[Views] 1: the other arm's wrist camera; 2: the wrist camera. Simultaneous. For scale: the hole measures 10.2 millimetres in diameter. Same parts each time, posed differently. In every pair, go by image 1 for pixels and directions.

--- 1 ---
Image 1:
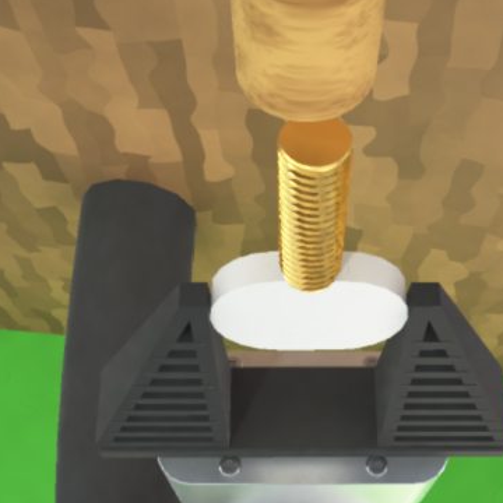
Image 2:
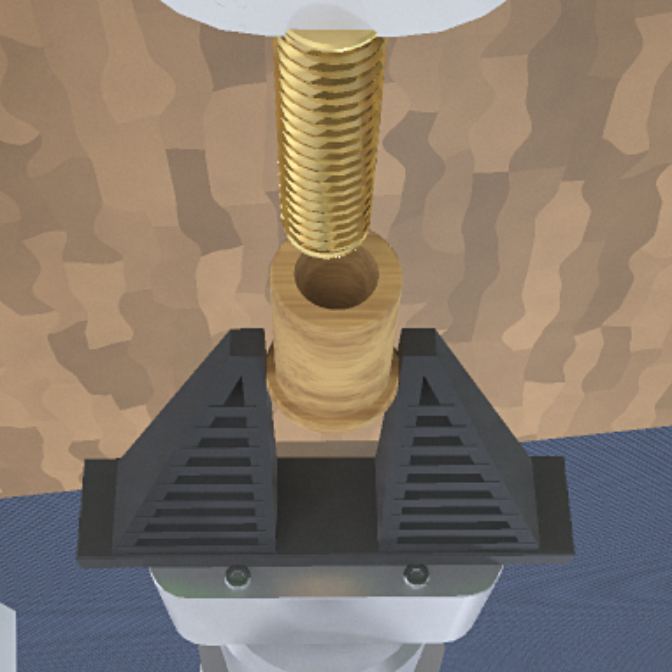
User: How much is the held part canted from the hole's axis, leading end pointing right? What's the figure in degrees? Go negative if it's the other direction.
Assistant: -0.2
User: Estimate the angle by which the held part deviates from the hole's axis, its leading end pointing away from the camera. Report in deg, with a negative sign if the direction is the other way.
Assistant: +2.5
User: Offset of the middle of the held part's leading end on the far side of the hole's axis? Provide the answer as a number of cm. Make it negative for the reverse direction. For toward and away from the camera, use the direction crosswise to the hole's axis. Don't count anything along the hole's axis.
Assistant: -0.10
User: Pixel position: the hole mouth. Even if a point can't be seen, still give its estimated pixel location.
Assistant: (305, 68)
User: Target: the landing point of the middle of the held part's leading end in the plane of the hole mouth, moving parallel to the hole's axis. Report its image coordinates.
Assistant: (318, 76)
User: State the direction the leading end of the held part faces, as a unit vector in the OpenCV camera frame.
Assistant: [0.00, -0.46, -0.89]

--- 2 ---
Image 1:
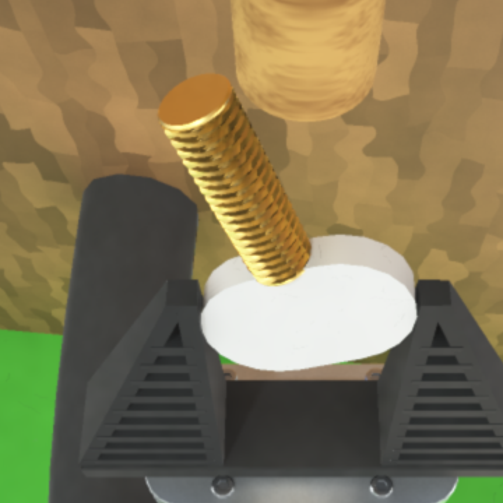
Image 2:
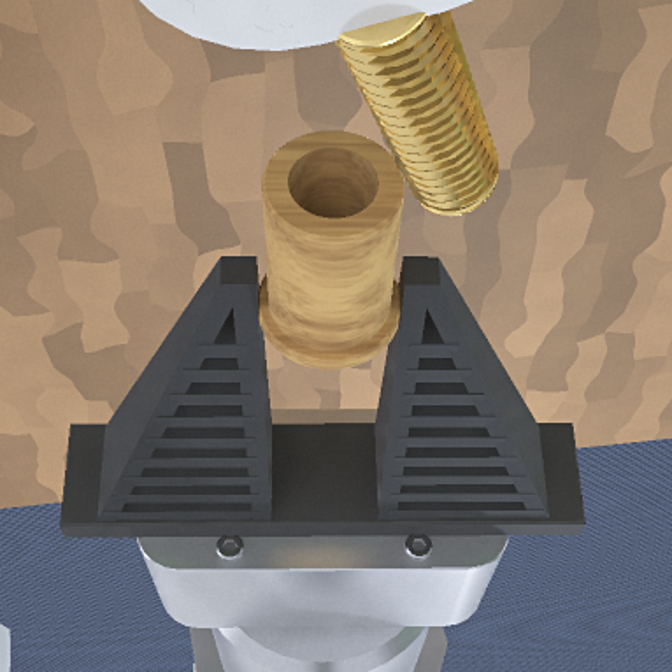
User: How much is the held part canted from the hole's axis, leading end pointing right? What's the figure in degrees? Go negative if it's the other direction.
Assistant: -19.4
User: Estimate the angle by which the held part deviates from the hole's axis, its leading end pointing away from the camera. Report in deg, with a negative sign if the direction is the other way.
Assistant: +13.1
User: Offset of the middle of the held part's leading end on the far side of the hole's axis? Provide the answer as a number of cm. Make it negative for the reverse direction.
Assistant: -0.09
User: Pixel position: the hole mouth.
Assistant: (305, 68)
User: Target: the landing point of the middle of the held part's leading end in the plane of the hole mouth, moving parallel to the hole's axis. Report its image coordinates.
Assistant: (190, 80)
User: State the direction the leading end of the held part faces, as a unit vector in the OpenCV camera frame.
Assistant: [-0.35, -0.56, -0.76]

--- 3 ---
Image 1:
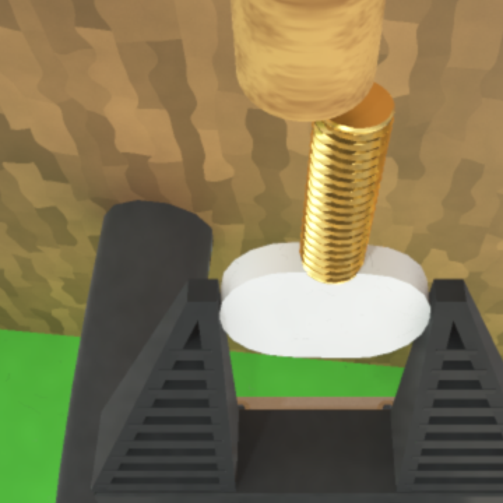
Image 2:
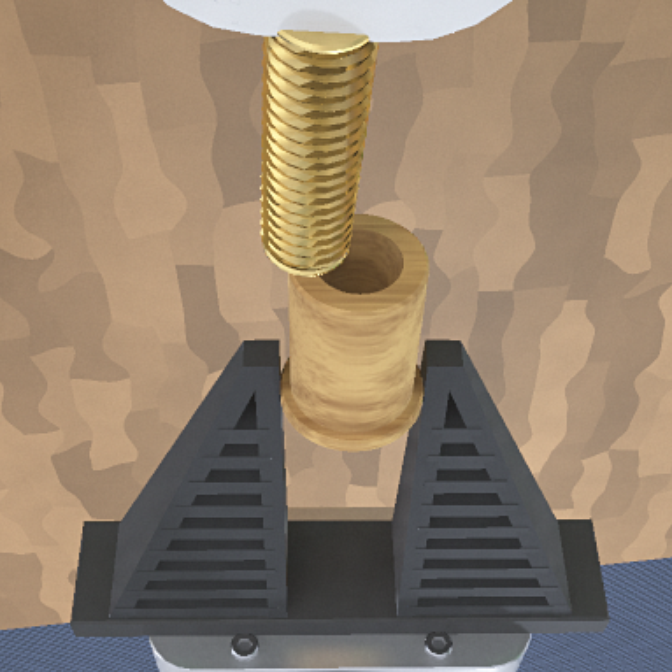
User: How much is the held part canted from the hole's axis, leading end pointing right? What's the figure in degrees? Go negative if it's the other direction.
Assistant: +2.4
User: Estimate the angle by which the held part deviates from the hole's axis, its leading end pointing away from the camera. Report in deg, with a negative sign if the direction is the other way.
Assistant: +8.0
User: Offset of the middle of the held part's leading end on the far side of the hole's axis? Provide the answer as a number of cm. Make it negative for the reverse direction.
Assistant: -0.08
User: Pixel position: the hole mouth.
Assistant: (305, 68)
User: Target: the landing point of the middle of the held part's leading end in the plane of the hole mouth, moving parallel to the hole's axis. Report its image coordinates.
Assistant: (358, 77)
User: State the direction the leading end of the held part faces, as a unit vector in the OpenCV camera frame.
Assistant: [0.05, -0.53, -0.84]
